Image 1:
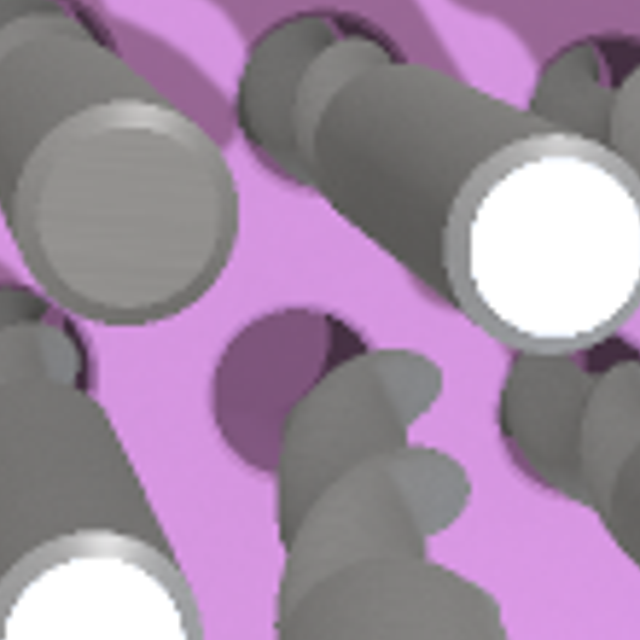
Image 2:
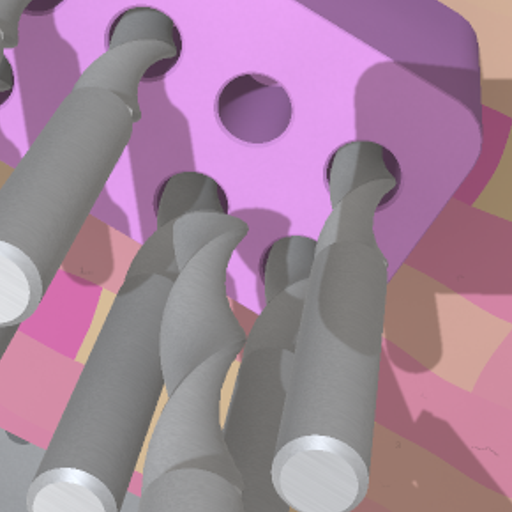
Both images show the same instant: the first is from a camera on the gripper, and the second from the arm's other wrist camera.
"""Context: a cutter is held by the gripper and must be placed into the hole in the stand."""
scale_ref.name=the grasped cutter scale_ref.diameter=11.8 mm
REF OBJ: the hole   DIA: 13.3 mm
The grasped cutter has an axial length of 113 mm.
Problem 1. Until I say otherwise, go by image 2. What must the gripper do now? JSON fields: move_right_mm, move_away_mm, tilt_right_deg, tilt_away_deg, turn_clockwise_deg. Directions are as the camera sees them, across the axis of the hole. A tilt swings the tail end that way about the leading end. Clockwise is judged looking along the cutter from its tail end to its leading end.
{"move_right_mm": 0.2, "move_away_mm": -5.3, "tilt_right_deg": -8, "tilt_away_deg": 1, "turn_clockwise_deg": 0}
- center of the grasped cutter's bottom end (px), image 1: x=362, y=406
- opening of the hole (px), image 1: x=297, y=394
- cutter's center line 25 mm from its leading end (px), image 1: x=372, y=492
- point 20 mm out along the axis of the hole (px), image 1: x=336, y=442
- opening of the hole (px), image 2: x=254, y=110
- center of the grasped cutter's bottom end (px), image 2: x=211, y=227
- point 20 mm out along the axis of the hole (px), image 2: x=237, y=157
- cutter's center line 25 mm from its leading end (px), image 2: x=204, y=318
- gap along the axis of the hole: 35.1 mm
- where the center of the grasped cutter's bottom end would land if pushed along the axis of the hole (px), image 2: x=244, y=135
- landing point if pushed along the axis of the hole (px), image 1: x=291, y=327
